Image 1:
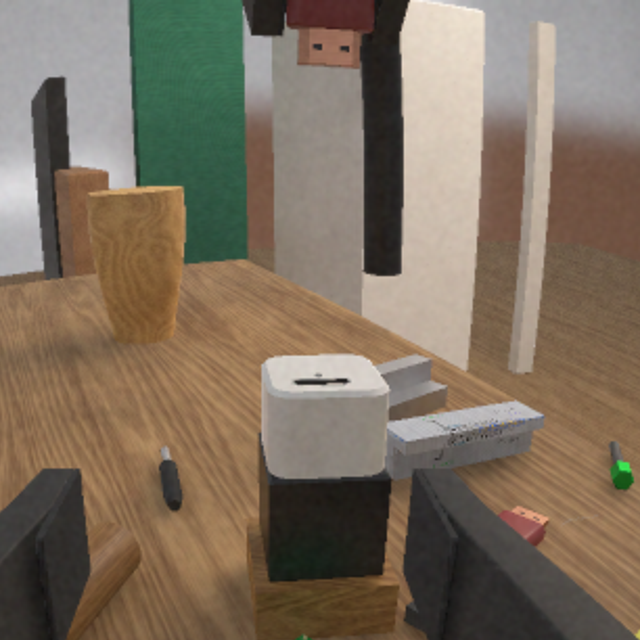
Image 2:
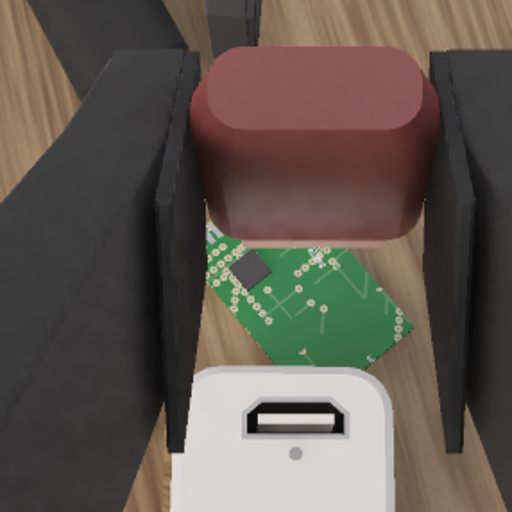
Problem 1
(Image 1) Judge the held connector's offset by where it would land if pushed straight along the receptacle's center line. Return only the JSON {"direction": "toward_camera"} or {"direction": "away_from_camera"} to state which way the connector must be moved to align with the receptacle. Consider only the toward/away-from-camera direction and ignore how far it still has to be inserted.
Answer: {"direction": "away_from_camera"}

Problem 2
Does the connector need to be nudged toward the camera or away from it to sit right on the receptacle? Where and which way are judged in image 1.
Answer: Away from it

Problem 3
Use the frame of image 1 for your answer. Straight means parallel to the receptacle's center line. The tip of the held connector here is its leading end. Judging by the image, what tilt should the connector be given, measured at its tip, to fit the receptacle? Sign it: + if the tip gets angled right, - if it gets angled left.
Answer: 2°

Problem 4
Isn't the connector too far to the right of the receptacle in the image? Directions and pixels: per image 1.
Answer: Yes

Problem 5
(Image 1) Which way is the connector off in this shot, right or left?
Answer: It's off to the right.

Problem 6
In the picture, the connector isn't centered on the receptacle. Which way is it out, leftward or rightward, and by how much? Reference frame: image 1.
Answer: Rightward, 1.2 mm
